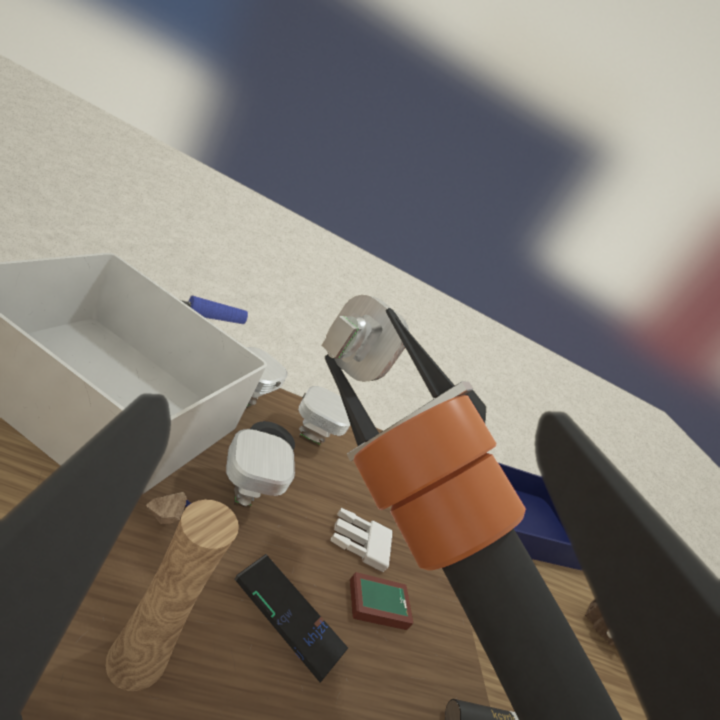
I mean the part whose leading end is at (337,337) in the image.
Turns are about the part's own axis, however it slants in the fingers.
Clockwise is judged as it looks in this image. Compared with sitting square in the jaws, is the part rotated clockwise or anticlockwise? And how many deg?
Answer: 20° anticlockwise
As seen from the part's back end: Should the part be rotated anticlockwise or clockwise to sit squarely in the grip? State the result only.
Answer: anticlockwise
